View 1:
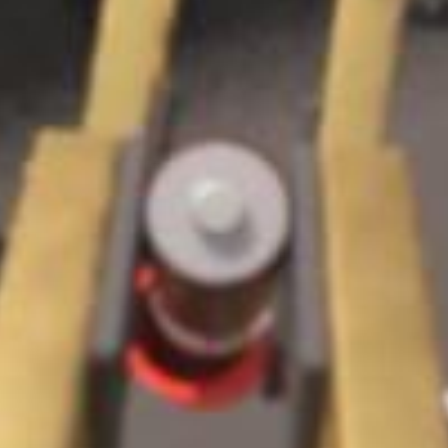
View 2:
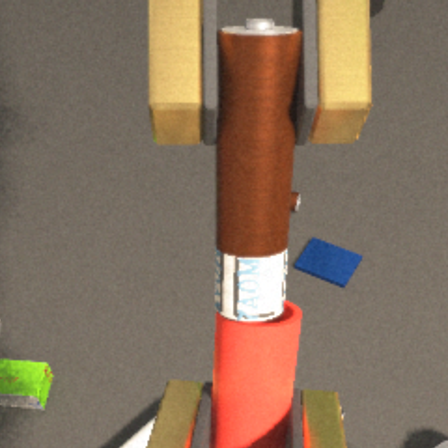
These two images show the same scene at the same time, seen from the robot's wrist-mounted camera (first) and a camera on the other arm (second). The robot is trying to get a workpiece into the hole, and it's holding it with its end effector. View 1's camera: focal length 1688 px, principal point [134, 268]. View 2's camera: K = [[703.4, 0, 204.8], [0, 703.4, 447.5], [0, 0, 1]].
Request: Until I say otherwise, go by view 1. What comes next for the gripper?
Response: Swing the workpiece's rear end 3° left and 3° down in the image, pivoting on its leading end. Shift the workpiece 2.6 mm left and 3.2 mm down in the image. Then slide it straight in.
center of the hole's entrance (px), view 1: [192, 324]
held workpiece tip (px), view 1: [213, 296]
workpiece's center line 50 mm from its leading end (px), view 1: [217, 211]
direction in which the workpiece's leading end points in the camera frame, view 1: [0.04, 0.17, 0.98]
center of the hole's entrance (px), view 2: [258, 310]
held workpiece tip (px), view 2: [249, 307]
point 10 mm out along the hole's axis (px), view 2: [262, 264]
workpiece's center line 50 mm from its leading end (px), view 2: [259, 29]
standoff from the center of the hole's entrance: 1.7 mm
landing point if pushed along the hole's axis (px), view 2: [248, 315]
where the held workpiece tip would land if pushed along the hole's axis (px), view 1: [213, 297]
